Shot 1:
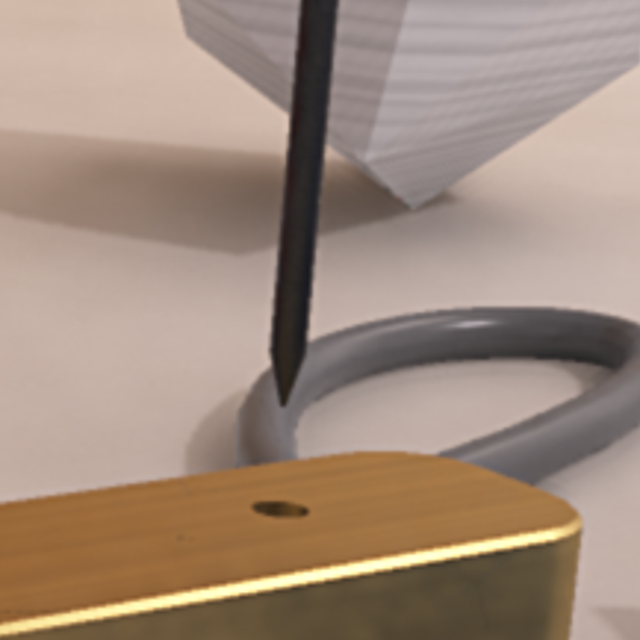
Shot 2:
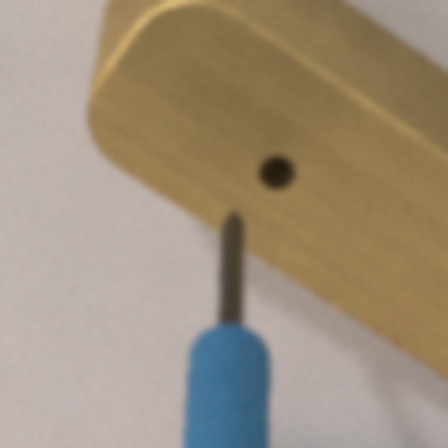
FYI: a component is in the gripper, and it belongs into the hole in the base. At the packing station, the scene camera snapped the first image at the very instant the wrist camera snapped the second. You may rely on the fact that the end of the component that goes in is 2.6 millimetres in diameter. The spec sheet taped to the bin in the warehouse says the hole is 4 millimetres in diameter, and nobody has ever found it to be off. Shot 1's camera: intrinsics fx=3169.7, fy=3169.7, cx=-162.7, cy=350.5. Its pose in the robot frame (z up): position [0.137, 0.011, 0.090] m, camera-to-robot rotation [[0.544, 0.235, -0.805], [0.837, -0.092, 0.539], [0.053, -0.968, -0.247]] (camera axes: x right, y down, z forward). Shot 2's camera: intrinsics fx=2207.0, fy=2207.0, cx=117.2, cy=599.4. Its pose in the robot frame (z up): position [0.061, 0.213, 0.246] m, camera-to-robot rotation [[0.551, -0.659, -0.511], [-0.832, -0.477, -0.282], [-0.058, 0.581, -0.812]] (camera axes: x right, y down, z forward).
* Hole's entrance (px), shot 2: (277, 173)
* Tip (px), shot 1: (282, 406)
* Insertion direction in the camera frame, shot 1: [-0.05, 0.97, 0.25]
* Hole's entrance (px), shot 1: (280, 509)
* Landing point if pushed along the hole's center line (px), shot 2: (235, 186)
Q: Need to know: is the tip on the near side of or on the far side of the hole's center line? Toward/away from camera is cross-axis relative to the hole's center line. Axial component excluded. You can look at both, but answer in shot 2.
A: Far side
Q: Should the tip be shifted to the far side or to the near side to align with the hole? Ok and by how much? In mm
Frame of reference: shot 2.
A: Near side, 1.5 mm
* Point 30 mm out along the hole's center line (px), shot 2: (277, 305)
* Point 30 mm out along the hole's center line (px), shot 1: (319, 81)
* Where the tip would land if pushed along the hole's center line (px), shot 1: (275, 489)
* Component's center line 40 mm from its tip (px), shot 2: (227, 403)
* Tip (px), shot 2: (234, 210)
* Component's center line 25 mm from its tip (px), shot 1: (314, 54)
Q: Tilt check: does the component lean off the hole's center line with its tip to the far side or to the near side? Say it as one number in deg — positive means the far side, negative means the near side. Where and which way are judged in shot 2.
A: 0
